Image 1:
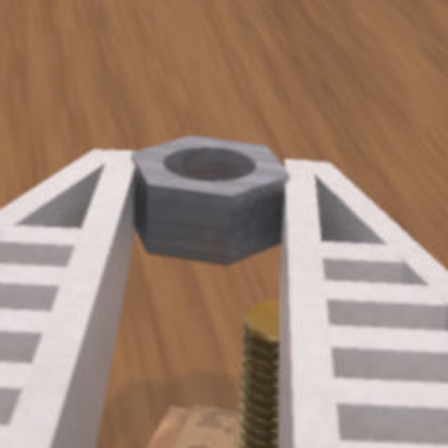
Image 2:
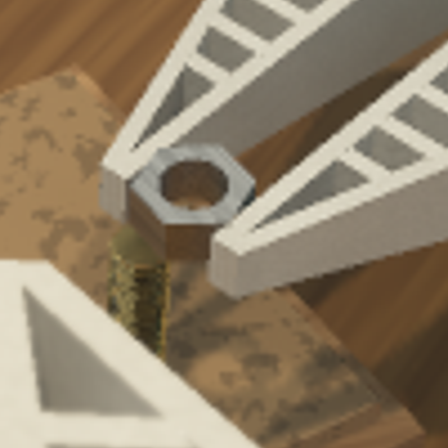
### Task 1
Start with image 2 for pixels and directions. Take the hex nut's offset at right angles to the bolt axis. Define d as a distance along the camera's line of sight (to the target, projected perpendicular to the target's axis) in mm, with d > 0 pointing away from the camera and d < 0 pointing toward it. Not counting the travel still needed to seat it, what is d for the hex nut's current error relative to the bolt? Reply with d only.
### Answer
-4.8

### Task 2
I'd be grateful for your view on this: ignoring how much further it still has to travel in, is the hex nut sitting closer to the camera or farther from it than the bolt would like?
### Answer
closer

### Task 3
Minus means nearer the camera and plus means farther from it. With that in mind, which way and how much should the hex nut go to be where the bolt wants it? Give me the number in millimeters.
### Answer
+4.8 mm

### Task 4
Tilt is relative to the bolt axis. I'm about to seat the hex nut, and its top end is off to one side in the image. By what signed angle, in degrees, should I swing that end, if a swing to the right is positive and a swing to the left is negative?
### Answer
2°

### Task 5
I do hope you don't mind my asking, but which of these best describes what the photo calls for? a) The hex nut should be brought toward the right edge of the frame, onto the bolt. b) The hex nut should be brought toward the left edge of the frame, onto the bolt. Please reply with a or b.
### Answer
b

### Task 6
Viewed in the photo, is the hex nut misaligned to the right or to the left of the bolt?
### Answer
Right

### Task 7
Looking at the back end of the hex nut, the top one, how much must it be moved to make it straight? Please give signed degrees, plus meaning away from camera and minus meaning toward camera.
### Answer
+2°

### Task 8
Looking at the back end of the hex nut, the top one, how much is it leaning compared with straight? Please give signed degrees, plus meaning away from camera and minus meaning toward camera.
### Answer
-2°

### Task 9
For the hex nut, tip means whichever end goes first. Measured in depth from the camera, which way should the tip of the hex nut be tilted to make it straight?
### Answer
Toward the camera
